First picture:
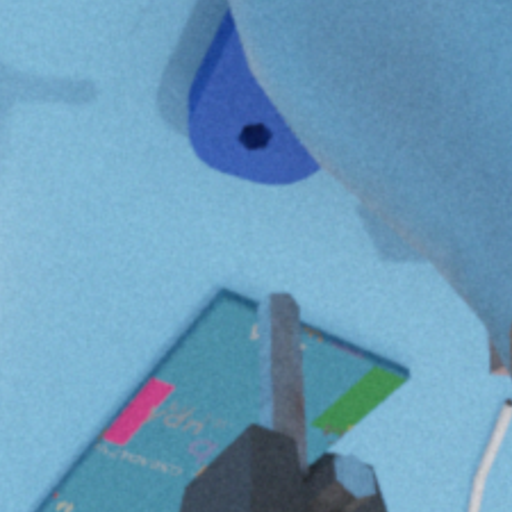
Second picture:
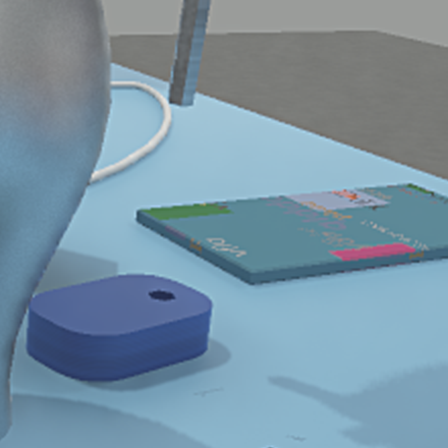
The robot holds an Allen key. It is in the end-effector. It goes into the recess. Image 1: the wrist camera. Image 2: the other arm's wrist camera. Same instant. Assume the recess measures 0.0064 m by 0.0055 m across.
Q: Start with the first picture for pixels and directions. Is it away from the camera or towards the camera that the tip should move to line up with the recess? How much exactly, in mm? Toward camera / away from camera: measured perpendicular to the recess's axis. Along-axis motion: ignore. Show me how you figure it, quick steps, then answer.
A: The first picture: tip at (279, 304), recess at (255, 136)
The second picture: tip at (179, 103), recess at (161, 295)
Let g be the gap along the axis, d the offset away from the first picture's camera, and s the offset to the right in the first picture
s ≈ 0.4 mm
In the first picture it looks 23.6 mm out along the axis: 0.58 g + 0.82 d = 23.6
In the second picture it looks 39.1 mm out along the axis: 0.94 g + 0.34 d + 0.08 s = 39.1
Solving: g = 41.9 mm, d = -0.8 mm
=> Away, 0.8 mm
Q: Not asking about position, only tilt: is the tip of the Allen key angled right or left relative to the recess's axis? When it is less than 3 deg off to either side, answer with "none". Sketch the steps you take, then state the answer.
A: Tip at (279, 304)
20 mm back along its center line: (282, 413)
If it were straight, that would be at (294, 415)
The difference has a component of 11.2 px left
At about 7.92 px/mm, that's 11.2 / 7.92 = 1.4 mm
Its rear end leans asin(1.4 / 20) = 4° that way, so its tip points right
=> Right
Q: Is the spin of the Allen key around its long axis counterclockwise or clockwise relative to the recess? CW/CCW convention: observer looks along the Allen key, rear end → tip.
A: Clockwise
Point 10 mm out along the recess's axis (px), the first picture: (259, 171)
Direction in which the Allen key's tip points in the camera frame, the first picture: [-0.05, -0.79, 0.61]
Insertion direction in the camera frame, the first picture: [-0.12, -0.81, 0.58]
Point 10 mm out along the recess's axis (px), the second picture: (166, 251)
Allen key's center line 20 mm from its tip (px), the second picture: (196, 4)
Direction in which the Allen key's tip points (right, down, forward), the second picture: [-0.12, 0.92, 0.39]
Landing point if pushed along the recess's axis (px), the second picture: (159, 296)
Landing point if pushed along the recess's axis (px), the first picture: (256, 133)
